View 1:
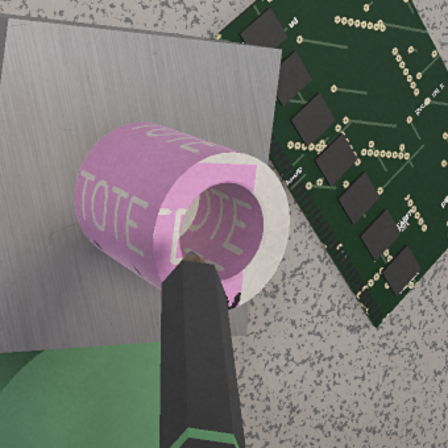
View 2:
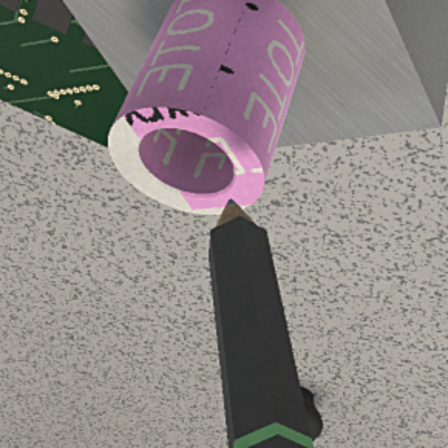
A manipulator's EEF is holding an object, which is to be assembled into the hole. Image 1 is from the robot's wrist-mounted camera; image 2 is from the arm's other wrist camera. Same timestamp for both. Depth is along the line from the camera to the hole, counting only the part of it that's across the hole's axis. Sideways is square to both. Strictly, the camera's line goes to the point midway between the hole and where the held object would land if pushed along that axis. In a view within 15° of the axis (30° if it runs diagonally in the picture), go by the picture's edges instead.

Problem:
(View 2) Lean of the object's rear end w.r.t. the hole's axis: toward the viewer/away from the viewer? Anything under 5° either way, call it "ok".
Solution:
toward
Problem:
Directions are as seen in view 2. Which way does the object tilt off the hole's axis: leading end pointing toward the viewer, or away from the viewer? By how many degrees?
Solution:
away, 26.7°
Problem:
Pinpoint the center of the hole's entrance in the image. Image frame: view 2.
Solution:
[185, 164]
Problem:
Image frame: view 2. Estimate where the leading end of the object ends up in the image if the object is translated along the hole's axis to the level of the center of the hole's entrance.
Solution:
[246, 154]
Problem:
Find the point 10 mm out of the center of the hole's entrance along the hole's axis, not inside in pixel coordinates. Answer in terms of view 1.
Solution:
[260, 250]
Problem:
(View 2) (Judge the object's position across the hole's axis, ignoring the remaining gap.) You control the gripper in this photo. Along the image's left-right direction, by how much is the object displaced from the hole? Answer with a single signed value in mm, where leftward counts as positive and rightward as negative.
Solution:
-8.4 mm
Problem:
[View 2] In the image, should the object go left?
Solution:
Yes
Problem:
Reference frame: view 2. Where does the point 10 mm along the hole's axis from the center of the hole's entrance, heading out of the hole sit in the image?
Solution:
[165, 214]
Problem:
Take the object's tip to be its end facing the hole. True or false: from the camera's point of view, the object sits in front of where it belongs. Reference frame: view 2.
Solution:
True
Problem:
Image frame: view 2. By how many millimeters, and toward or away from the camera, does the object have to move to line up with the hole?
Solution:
7.9 mm away from the camera.
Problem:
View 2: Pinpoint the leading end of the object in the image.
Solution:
[230, 201]
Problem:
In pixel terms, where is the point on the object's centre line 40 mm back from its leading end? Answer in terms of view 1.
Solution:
[201, 424]
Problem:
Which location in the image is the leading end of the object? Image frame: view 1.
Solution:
[191, 253]
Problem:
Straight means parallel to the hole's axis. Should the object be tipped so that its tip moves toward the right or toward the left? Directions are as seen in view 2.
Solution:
Its tip should move toward the right.
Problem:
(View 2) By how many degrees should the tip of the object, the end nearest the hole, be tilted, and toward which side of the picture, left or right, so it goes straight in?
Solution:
13.5° to the right
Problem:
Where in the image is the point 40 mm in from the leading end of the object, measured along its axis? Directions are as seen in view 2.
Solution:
[263, 407]
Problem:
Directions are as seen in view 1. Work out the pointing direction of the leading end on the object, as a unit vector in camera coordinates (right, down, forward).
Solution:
[0.01, -0.18, 0.98]
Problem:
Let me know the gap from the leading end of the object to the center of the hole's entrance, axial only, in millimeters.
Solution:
9.1 mm
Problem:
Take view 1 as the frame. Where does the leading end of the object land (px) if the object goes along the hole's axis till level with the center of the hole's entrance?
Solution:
[161, 236]
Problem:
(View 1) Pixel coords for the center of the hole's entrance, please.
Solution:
[224, 232]
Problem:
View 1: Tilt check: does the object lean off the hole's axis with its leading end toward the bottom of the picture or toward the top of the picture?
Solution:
up
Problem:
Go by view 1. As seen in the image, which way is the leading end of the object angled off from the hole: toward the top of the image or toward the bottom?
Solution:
top
